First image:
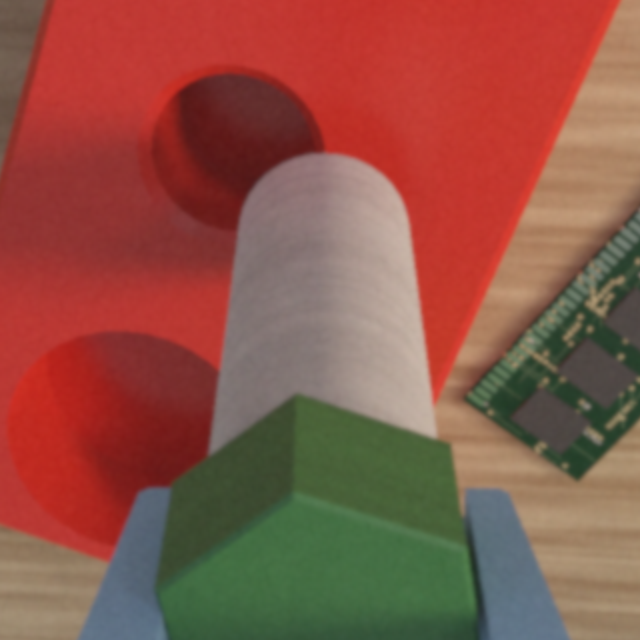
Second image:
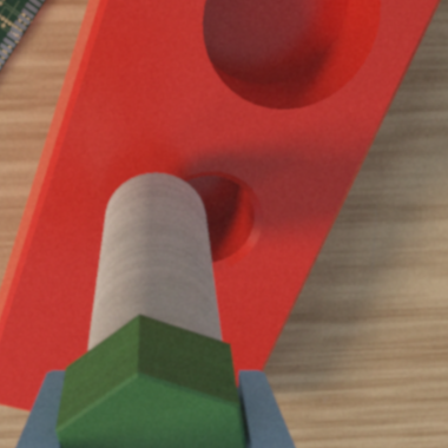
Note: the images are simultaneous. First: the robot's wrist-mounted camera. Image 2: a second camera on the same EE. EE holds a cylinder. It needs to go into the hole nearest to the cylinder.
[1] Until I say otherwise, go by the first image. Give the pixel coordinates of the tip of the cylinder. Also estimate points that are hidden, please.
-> [324, 230]
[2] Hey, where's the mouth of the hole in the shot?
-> [231, 158]
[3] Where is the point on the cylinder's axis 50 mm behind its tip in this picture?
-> [324, 378]
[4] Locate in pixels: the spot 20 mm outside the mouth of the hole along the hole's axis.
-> [211, 201]
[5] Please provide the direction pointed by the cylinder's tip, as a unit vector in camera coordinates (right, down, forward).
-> [0.00, -0.47, 0.88]
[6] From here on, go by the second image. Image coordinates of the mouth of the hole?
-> [208, 223]
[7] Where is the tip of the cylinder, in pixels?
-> [155, 218]
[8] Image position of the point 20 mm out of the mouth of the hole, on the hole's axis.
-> [219, 252]
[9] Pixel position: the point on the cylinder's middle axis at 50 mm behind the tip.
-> [155, 305]
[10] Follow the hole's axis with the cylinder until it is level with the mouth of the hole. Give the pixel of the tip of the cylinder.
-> [151, 201]
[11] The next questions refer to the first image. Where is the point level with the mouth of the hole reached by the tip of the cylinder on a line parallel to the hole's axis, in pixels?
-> [330, 203]
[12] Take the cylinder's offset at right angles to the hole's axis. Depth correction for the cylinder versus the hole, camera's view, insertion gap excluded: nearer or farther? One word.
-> nearer
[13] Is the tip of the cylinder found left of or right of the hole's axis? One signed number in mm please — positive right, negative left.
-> +18.2
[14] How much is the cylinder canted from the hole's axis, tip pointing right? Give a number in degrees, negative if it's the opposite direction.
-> -5
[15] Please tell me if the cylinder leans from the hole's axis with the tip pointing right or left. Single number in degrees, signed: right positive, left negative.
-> -5
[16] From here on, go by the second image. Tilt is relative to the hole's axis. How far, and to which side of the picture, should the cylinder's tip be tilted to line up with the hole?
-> 5° to the left
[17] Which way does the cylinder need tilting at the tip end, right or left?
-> Left
